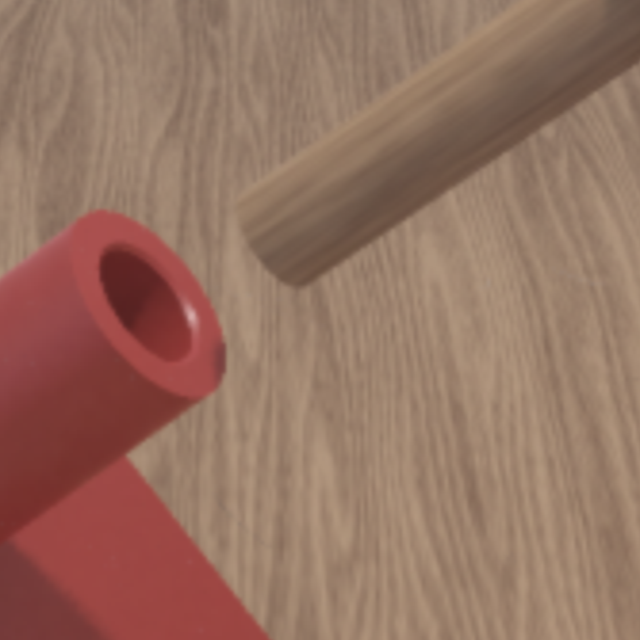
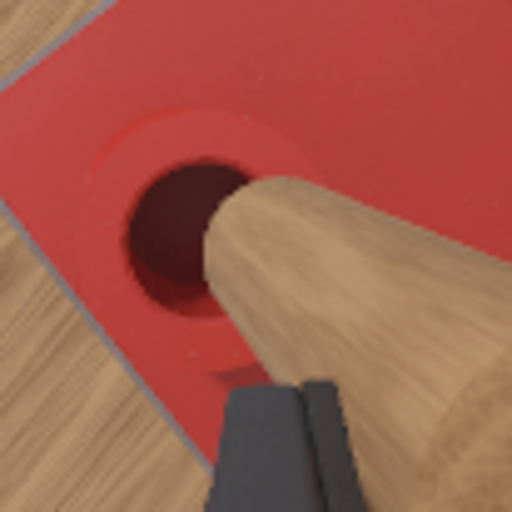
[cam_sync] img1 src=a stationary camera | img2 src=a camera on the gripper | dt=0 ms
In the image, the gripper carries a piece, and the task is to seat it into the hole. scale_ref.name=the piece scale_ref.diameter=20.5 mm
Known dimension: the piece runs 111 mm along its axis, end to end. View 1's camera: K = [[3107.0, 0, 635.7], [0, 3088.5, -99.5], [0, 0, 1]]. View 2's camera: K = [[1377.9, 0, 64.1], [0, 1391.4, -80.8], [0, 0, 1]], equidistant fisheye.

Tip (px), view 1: [274, 239]
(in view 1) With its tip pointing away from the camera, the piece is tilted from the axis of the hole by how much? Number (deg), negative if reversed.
-1
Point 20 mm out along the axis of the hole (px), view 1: [232, 242]
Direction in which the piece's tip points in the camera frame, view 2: [0.00, 0.11, 0.99]
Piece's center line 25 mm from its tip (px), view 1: [382, 165]
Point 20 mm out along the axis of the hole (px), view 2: [216, 257]
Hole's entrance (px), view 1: [149, 302]
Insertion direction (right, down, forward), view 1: [-0.77, 0.57, 0.29]
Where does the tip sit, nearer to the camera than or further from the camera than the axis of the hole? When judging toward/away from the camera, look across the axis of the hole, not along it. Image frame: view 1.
Further
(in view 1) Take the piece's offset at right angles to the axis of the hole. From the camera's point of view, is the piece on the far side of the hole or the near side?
The far side
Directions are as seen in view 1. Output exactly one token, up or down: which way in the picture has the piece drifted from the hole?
down
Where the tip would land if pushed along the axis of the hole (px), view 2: [260, 236]
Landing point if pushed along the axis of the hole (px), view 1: [178, 309]
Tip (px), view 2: [279, 254]
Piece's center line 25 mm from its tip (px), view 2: [313, 281]
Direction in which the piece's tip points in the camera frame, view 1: [-0.79, 0.55, 0.27]
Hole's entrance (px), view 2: [206, 242]
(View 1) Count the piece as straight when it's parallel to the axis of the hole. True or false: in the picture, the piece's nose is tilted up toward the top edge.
True
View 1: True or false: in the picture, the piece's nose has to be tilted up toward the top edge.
False
